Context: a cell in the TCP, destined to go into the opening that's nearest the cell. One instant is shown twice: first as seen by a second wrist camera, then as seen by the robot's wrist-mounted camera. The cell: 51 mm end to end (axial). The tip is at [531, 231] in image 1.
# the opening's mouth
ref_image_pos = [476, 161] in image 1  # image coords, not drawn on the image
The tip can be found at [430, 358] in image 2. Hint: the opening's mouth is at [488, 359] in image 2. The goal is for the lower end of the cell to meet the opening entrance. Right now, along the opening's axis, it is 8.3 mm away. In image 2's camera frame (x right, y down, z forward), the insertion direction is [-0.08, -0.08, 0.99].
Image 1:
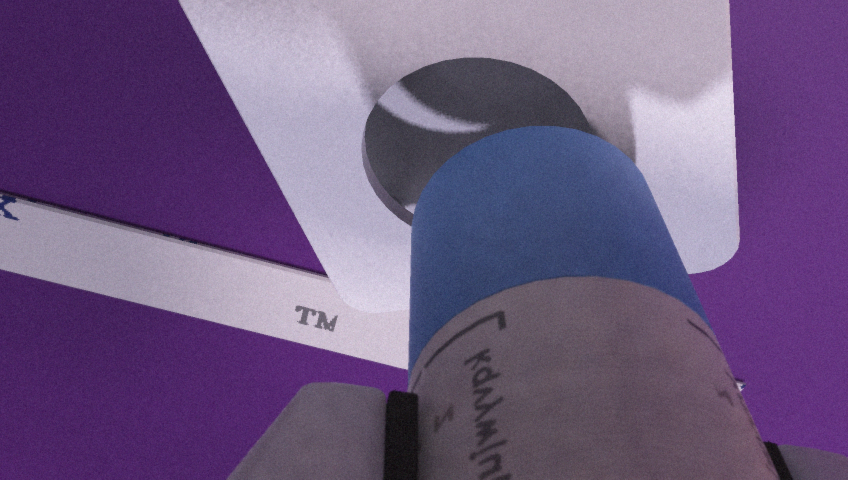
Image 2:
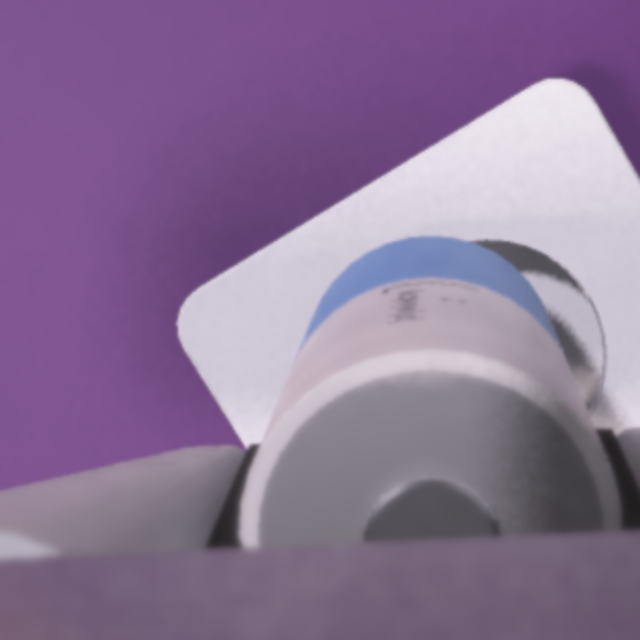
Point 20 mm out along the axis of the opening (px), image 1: [463, 288]
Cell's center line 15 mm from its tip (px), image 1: [550, 326]
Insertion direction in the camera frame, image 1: [0.11, -0.68, 0.72]
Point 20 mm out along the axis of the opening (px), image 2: [513, 380]
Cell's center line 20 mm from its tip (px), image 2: [430, 413]
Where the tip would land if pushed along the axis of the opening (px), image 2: [425, 351]
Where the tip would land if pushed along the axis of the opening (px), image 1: [532, 183]
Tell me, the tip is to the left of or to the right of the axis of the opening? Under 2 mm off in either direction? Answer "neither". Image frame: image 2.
Left
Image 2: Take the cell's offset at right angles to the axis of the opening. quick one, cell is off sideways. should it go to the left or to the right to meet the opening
to the right
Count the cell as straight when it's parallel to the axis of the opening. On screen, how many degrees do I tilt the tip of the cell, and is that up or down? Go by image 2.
8°, down
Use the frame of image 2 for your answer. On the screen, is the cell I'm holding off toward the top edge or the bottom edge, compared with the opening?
top
